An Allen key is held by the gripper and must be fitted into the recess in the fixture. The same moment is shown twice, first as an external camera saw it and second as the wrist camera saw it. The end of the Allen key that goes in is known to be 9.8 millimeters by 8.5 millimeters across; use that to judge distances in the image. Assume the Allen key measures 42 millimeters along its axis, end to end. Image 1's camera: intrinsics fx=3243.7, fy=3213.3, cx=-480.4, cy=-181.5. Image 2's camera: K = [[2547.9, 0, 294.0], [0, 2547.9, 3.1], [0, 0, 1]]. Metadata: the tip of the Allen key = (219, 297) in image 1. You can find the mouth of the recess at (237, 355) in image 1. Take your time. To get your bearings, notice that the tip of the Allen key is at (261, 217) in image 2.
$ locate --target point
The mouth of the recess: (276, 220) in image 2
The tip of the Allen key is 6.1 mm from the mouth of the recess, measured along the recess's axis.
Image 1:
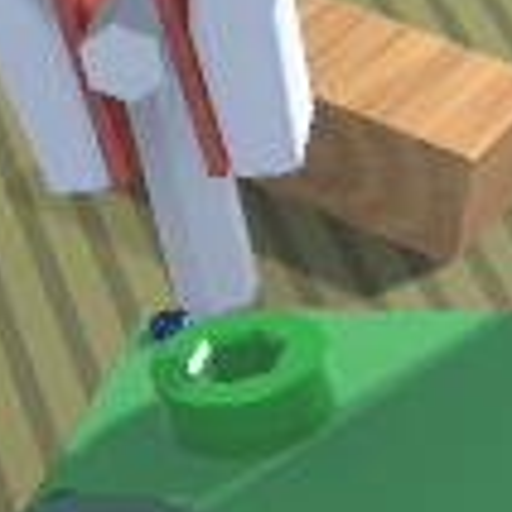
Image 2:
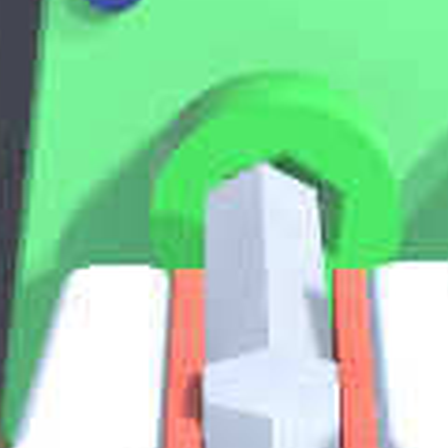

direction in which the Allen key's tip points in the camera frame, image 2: [-0.03, -0.32, 0.95]
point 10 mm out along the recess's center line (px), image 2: (279, 272)
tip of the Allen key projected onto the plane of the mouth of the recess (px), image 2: (260, 187)
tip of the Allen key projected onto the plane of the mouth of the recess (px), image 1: (231, 342)
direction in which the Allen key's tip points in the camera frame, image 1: [0.28, 0.90, 0.32]
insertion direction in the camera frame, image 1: [0.28, 0.90, 0.32]
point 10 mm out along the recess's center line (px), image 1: (219, 280)
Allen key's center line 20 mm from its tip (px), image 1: (181, 145)
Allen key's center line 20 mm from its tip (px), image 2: (266, 330)

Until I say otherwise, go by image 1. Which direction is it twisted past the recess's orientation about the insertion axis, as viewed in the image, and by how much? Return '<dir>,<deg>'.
counterclockwise,7.5

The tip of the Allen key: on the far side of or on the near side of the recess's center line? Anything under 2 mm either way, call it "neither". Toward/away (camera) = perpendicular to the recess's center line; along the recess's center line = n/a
far side

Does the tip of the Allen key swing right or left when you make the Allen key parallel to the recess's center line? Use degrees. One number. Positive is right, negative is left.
0.0

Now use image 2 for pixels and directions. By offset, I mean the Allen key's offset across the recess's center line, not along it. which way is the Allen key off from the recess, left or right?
left

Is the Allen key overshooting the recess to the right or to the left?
left
